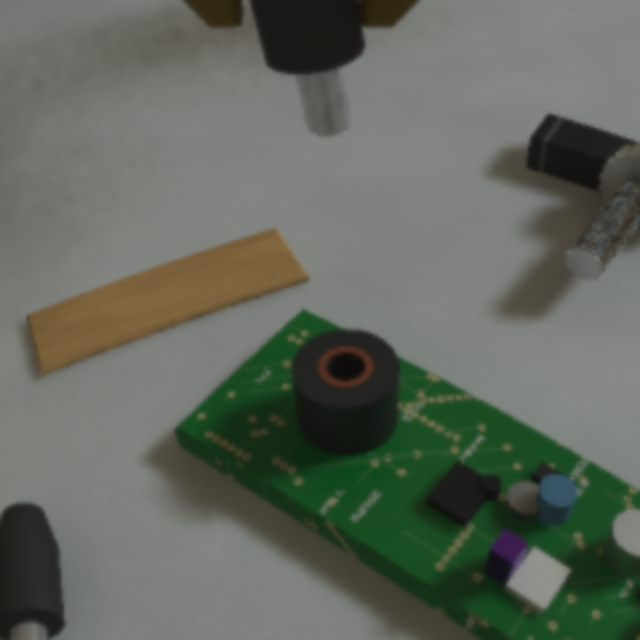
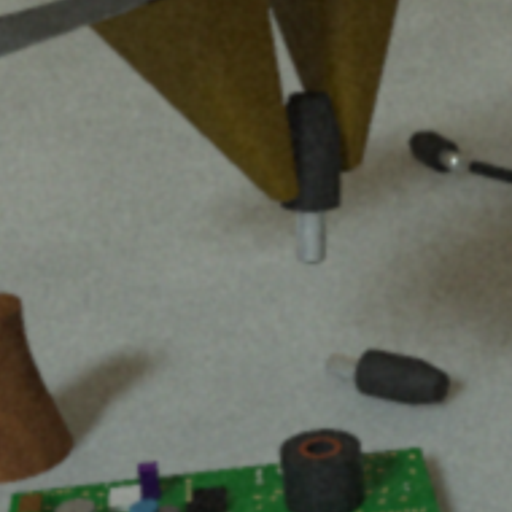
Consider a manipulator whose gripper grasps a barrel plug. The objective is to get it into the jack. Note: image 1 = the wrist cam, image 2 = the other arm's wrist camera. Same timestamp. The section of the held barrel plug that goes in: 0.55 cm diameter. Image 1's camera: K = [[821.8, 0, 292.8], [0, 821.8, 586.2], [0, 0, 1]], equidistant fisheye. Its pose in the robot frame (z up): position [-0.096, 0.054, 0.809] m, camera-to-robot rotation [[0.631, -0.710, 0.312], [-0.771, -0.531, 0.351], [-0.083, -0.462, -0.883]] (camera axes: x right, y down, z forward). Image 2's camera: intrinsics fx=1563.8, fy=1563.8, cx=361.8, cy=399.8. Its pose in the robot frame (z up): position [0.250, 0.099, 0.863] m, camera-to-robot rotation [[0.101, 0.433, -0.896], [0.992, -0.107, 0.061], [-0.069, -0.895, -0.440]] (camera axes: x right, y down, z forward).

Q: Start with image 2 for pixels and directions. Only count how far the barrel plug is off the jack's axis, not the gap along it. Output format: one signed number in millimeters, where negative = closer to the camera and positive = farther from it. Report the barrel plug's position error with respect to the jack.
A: -1.6
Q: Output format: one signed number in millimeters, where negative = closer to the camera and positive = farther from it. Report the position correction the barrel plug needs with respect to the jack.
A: 1.6
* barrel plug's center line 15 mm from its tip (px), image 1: (308, 21)
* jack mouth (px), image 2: (320, 447)
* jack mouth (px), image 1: (345, 366)
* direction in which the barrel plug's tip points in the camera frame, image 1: [0.19, 0.44, 0.88]
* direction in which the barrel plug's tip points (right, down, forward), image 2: [0.01, 0.93, 0.36]
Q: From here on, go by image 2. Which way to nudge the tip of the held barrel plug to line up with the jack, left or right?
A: left
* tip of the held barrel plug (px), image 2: (311, 261)
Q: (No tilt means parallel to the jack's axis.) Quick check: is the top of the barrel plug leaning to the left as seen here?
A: No.
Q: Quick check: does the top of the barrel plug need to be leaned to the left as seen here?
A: Yes.
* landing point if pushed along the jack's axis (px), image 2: (328, 450)
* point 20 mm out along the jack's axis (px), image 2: (311, 357)
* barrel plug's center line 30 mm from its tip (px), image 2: (308, 102)
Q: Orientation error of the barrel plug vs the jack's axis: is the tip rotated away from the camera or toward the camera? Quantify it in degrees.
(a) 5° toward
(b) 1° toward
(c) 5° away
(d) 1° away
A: a
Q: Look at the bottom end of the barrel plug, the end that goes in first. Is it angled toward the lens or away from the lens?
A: toward
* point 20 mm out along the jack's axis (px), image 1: (340, 267)
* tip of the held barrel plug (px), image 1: (330, 129)
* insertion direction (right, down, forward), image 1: [0.08, 0.46, 0.88]
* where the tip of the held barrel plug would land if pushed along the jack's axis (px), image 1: (343, 355)
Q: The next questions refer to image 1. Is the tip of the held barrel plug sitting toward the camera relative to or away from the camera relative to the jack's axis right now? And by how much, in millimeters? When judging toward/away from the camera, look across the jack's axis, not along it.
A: away, 2.3 mm
